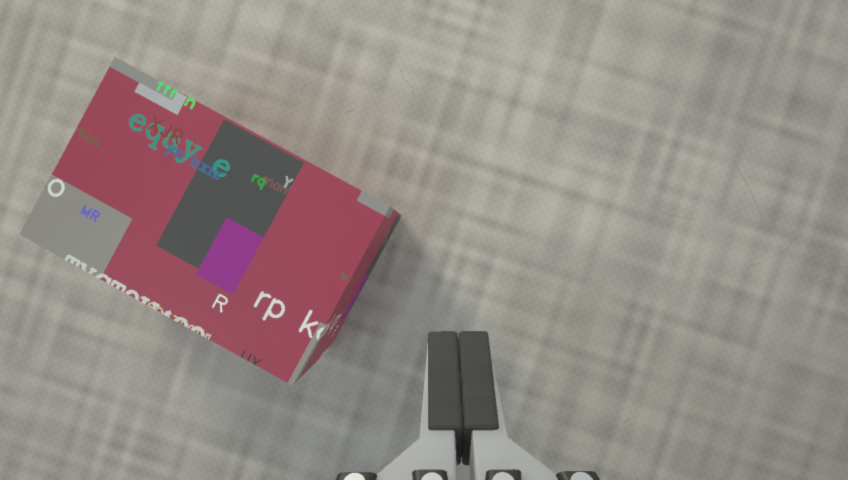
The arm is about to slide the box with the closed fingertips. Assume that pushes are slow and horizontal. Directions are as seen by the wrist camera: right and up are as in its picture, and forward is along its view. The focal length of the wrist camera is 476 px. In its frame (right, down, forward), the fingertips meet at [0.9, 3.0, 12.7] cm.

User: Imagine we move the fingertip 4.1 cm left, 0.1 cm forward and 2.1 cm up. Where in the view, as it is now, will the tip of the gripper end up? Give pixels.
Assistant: [303, 273]

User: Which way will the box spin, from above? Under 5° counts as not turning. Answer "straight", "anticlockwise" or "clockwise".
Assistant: straight

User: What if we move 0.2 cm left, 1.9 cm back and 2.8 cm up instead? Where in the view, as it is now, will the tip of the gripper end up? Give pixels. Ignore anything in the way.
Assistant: [454, 247]

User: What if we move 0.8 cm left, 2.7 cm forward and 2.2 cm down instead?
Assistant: [427, 399]
